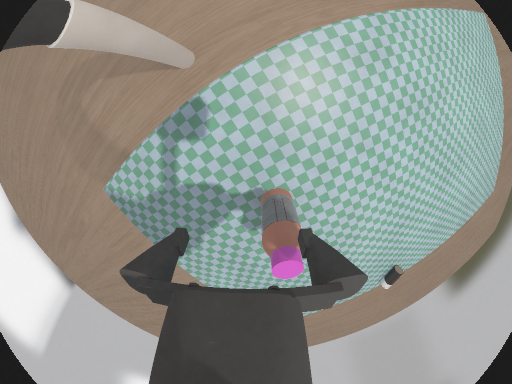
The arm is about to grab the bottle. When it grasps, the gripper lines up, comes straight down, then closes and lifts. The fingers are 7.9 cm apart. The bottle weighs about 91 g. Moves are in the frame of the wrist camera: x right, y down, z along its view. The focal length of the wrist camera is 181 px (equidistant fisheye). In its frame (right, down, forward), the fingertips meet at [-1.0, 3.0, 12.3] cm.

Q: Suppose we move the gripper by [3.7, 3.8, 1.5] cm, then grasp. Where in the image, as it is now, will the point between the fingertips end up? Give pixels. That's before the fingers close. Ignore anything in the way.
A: [289, 274]

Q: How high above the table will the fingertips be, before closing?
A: 11.3 cm

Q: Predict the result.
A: The fingers miss it, and close on air.

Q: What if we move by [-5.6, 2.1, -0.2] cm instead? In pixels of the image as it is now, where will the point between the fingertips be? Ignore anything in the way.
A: [170, 259]

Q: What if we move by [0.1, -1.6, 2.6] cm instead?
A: [245, 208]

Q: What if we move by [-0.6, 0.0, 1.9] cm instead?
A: [236, 229]

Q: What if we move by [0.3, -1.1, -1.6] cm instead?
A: [244, 223]
